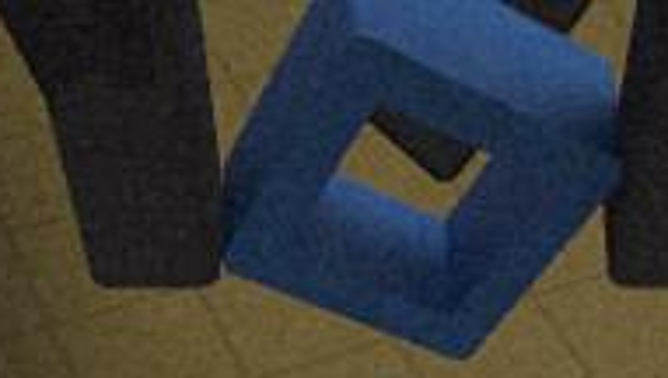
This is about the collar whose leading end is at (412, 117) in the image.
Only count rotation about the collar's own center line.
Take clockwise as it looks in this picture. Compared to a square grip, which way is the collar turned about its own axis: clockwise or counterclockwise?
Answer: clockwise
